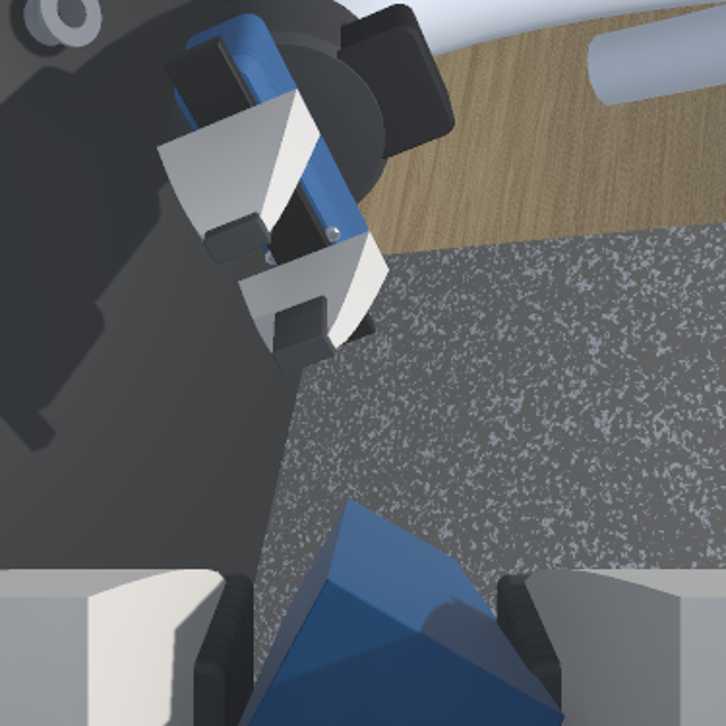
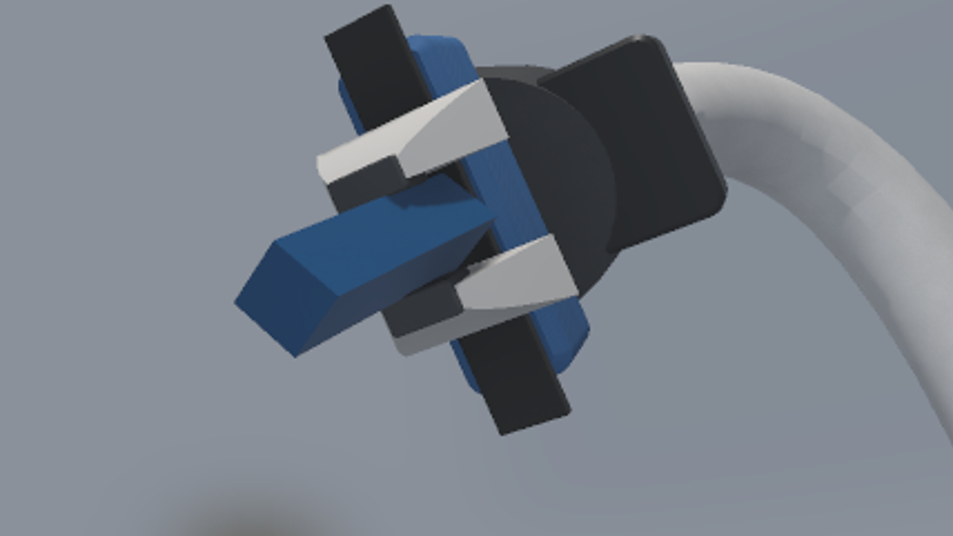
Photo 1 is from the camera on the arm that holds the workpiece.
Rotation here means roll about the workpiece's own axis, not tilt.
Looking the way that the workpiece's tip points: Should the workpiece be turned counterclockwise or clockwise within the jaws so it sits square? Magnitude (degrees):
counterclockwise, 29°
